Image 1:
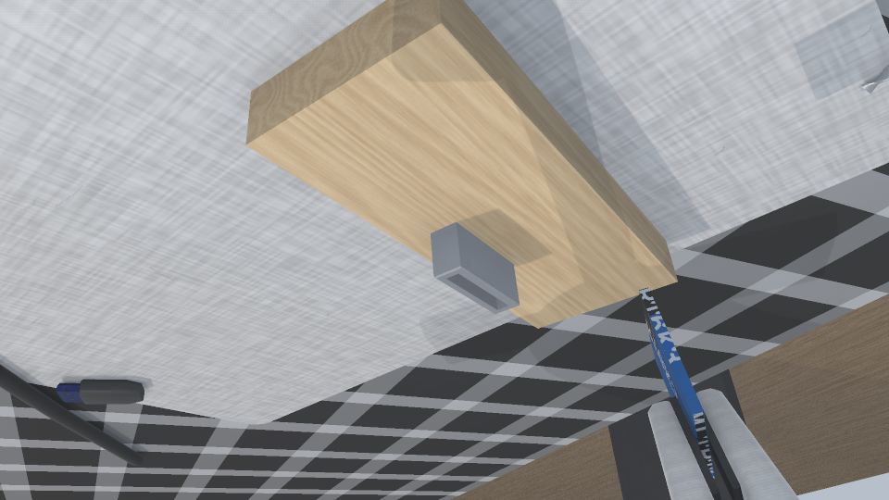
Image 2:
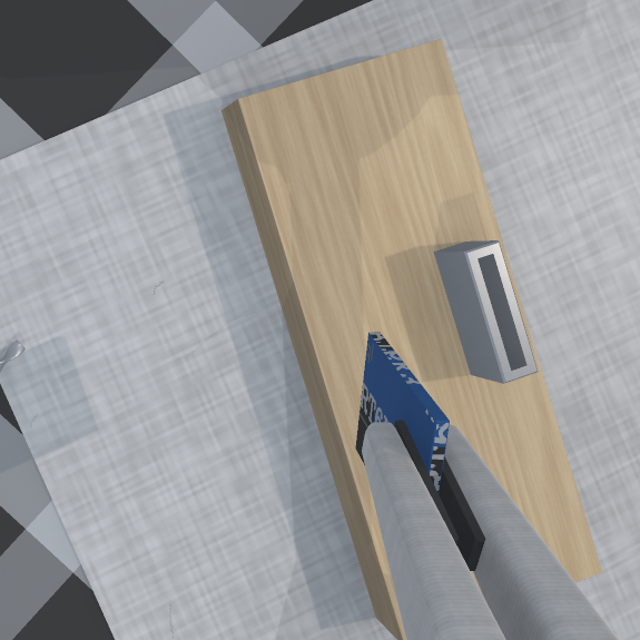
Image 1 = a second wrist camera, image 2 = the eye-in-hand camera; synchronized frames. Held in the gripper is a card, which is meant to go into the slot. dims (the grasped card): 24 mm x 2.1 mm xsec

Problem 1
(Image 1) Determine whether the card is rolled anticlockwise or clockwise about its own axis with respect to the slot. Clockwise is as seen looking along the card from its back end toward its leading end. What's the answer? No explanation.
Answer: clockwise

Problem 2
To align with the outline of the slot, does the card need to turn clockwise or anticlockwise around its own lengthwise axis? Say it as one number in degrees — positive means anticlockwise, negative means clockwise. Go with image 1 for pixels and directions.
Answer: 17

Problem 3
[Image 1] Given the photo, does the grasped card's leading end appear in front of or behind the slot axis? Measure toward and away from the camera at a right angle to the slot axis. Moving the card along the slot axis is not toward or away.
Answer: in front

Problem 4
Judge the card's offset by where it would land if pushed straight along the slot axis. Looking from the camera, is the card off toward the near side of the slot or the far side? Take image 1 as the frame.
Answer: Near side

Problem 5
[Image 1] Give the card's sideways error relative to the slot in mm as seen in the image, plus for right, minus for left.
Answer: +39.8 mm

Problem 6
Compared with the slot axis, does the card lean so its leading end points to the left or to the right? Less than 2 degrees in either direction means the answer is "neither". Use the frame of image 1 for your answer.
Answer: left

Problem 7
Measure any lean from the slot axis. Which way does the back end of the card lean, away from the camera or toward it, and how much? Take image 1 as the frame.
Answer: Toward the camera, 19 degrees.

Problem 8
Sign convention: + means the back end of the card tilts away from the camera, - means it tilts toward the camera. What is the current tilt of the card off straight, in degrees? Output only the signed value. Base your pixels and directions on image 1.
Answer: -19
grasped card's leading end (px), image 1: x=651, y=324
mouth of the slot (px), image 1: x=479, y=292
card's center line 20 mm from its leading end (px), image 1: x=682, y=396
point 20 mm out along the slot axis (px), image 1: x=487, y=362
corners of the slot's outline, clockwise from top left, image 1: x=446, y=278, x=458, y=273, x=509, y=305, x=497, y=310
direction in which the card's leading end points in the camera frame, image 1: [-0.07, -0.64, 0.77]
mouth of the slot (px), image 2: x=502, y=312
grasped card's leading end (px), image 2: x=367, y=391
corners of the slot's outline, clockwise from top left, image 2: x=477, y=258, x=493, y=253, x=527, y=365, x=511, y=370
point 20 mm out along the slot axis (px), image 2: x=561, y=319
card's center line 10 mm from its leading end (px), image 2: x=384, y=418
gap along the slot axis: 23.4 mm
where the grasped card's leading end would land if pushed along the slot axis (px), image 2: x=321, y=373
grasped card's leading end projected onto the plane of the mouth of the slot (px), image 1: x=628, y=236

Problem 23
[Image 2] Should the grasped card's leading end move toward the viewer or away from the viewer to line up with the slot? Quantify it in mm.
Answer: 37.3 mm away

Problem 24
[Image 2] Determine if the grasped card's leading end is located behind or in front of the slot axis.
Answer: in front

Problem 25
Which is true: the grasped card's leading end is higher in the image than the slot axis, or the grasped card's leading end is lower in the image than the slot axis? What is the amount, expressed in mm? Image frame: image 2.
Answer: 21.4 mm lower

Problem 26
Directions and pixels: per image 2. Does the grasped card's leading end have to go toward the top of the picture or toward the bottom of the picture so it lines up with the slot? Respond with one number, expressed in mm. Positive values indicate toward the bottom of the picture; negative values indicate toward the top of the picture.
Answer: -21.4
